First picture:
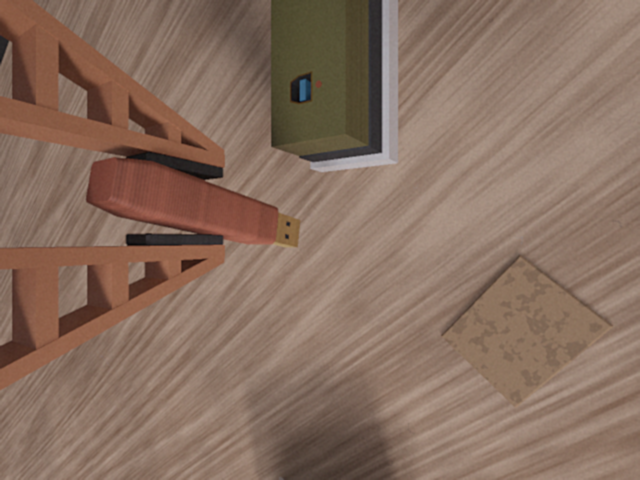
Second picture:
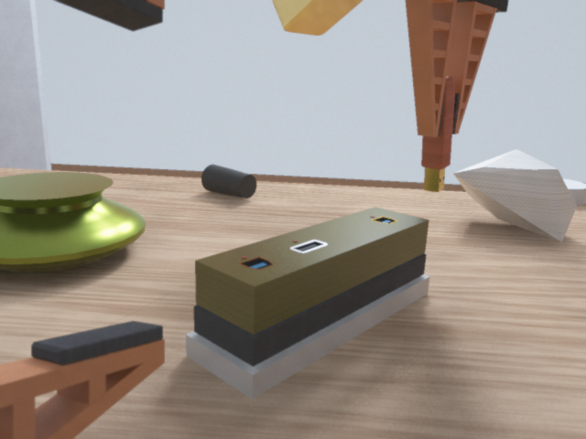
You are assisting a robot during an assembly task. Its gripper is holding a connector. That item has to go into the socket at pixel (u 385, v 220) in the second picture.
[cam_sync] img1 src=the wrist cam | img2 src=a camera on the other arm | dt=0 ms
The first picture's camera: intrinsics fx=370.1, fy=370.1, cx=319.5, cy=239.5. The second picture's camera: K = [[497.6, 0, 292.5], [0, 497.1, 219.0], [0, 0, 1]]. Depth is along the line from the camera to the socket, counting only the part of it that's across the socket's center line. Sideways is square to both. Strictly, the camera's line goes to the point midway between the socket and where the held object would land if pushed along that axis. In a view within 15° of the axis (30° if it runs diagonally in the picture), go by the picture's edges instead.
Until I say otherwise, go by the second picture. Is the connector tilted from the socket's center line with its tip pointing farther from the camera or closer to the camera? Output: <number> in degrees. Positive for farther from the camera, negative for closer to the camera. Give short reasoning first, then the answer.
If it were straight, the connector would be seen about 78° from end-on
It's seen about 70° from end-on
Its rear end leans 78 - 70 = 8° closer to the camera, so its tip points farther from the camera
Answer: +8
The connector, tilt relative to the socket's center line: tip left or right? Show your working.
Tip at x=434, y=189
20 mm back along its center line: x=436, y=149
If it were straight, that would be at x=439, y=148
The difference has a component of 3.0 px left
At about 2.17 px/mm, that's 3.0 / 2.17 = 1.4 mm
Its rear end leans asin(1.4 / 20) = 4° that way, so its tip points right
Answer: Right
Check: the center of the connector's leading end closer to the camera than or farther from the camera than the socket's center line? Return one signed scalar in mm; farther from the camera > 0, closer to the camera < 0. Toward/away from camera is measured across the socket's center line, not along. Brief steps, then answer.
The second picture: tip at x=434, y=189, socket at x=385, y=220
The first picture: tip at x=289, y=233, socket at x=301, y=89
Let g be the gap along the axis, d the offset away from the second picture's camera, and s the offset to the right in the second picture
s ≈ 20.2 mm
In the second picture it looks 17.4 mm out along the axis: 0.96 g + 0.27 d - 0.01 s = 17.4
In the first picture it looks -15.4 mm out along the axis: 0.66 g - 0.67 d + 0.34 s = -15.4
Solving: g = 7.0 mm, d = 40.2 mm
Answer: +40.2
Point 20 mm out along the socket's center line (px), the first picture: x=257, y=63
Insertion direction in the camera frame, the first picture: [0.54, 0.00, 0.84]
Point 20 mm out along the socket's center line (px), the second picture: x=389, y=174
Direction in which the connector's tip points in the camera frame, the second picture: [0.06, 0.92, 0.40]
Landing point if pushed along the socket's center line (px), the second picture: x=432, y=203
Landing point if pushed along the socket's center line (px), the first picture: x=303, y=234
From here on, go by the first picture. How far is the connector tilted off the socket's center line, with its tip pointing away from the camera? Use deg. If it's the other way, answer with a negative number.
-4
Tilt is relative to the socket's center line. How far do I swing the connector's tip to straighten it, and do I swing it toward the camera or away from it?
4°, away from the camera
